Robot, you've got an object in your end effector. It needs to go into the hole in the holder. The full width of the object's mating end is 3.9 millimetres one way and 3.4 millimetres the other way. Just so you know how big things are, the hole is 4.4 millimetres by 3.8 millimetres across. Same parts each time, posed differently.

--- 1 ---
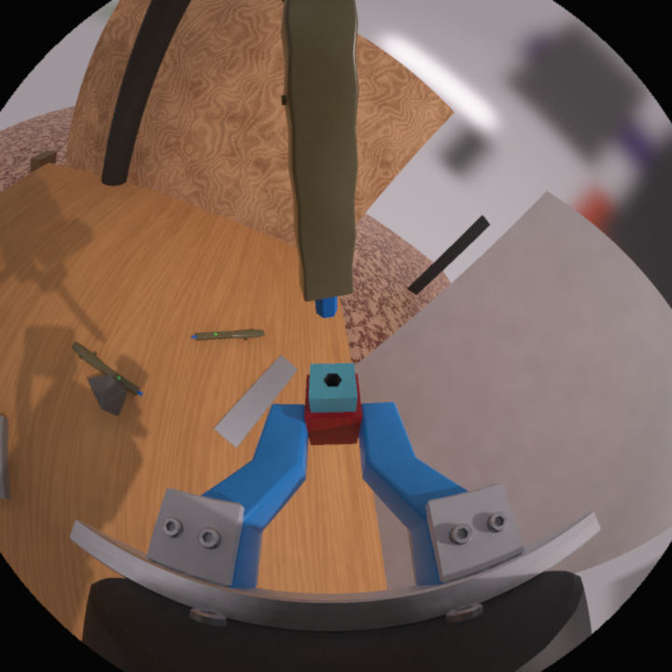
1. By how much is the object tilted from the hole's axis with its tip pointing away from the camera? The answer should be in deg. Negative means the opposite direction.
3
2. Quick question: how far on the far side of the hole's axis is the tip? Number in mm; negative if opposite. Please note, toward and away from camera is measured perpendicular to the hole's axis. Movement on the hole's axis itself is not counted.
0.7
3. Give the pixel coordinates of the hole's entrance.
(332, 380)
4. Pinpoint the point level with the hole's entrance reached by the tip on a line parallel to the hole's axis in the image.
(328, 377)

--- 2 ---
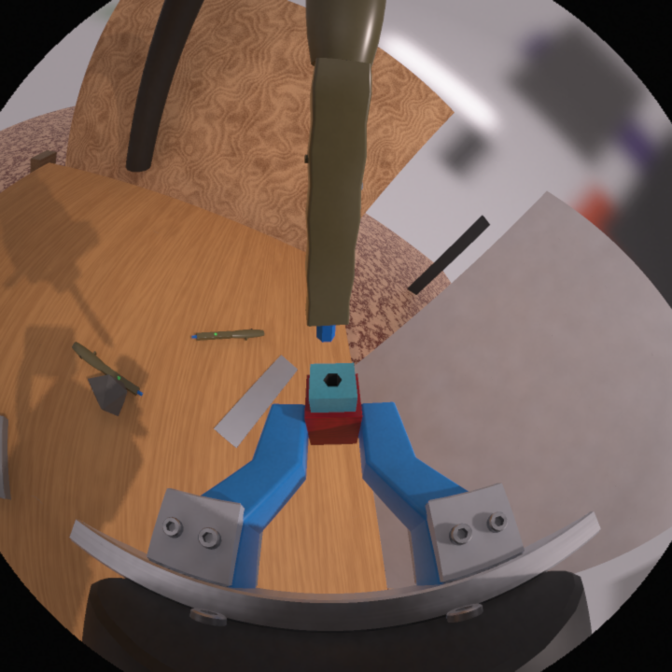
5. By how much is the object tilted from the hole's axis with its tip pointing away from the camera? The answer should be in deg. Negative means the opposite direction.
-3
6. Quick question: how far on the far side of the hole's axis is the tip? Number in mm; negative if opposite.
3.1
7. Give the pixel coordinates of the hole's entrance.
(332, 380)
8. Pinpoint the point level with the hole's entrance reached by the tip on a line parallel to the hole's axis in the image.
(326, 369)

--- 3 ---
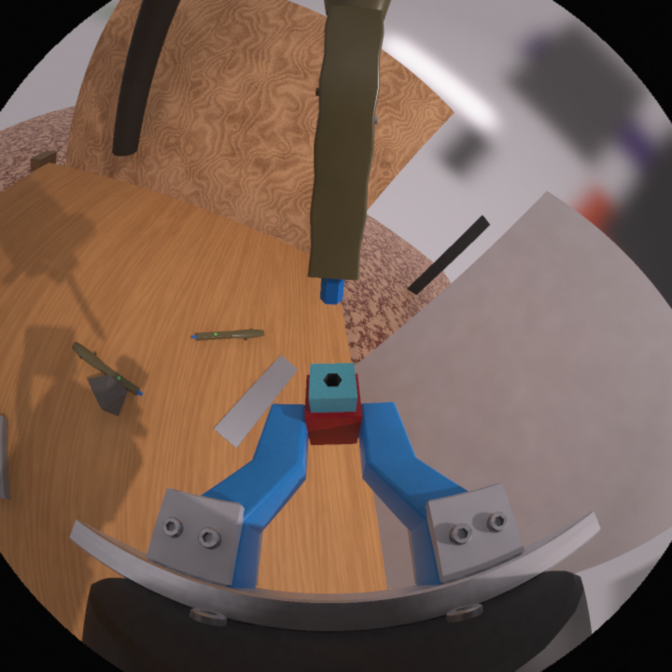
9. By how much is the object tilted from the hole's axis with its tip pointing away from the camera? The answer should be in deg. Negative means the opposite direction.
-6
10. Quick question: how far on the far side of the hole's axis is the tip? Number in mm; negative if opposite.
1.1
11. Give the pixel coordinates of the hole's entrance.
(332, 380)
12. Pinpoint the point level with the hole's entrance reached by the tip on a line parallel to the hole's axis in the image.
(332, 376)
